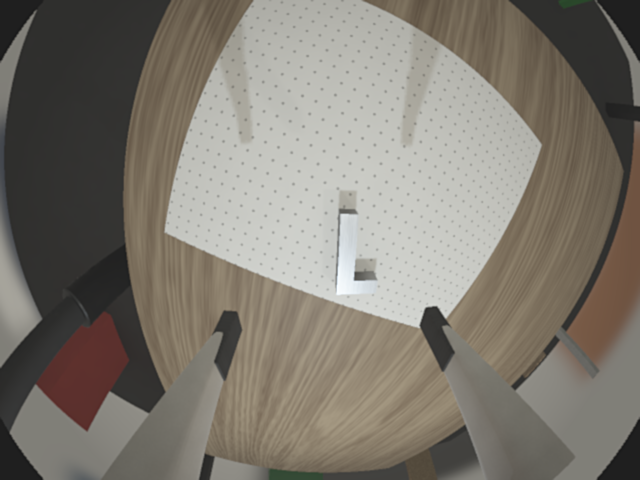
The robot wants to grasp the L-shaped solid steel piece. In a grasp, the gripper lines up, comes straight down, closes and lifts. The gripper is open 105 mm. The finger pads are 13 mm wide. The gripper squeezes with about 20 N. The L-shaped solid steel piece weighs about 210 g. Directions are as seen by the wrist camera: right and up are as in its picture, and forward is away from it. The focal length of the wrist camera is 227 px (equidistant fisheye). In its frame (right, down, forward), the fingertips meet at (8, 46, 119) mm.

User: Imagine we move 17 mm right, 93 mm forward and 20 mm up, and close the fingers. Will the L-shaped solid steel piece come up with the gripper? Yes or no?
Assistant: Yes

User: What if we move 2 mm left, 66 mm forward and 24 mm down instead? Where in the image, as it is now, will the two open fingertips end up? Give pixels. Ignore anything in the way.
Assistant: (265, 321) and (386, 319)

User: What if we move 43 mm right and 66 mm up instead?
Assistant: (315, 201) and (479, 208)
